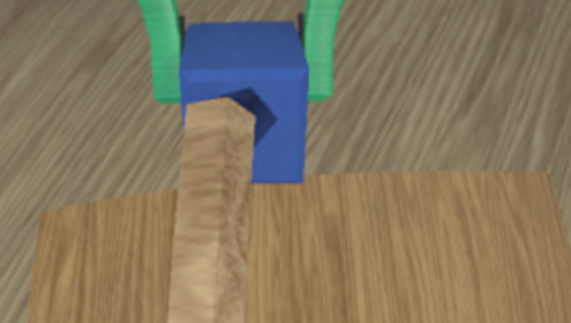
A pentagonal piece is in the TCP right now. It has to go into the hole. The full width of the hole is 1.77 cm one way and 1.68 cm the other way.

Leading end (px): [218, 115]
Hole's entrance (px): [239, 121]
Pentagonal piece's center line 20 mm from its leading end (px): [212, 195]
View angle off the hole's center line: 25°
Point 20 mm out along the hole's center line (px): [240, 159]
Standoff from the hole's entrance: 12.4 mm
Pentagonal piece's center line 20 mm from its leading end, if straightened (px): [217, 157]
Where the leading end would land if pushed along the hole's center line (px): [218, 94]
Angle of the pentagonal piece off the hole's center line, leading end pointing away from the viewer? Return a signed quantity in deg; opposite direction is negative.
-34
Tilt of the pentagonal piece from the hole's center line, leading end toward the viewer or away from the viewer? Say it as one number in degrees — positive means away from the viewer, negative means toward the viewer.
-34
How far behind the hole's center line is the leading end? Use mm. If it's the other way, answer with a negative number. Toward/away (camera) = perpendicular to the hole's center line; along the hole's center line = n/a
-7.4
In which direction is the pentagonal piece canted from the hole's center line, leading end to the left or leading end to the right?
Right
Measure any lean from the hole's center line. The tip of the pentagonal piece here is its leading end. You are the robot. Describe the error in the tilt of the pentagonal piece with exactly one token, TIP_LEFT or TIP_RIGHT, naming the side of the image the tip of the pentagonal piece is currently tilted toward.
TIP_RIGHT
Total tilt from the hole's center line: 34°
